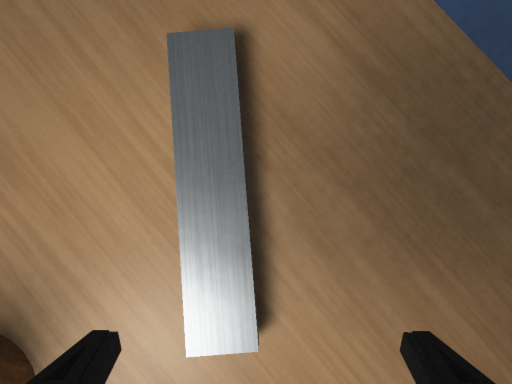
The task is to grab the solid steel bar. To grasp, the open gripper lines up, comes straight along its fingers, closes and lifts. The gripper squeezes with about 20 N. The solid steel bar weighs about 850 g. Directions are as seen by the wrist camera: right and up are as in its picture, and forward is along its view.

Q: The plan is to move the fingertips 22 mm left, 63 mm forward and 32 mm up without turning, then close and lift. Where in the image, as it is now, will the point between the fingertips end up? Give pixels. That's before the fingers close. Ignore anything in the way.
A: (210, 206)

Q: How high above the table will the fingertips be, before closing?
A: 28 mm

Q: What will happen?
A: The fingers miss it, and close on air.

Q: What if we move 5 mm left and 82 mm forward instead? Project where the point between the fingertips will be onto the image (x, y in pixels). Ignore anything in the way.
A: (248, 266)

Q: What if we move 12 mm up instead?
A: (259, 294)

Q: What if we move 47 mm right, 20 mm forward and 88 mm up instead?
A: (404, 40)

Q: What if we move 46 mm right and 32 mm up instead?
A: (436, 215)

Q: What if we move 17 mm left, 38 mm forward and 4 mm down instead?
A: (213, 305)

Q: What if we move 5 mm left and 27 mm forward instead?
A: (244, 304)

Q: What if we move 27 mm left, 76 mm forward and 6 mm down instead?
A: (204, 281)

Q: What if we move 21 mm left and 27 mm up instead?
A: (178, 238)
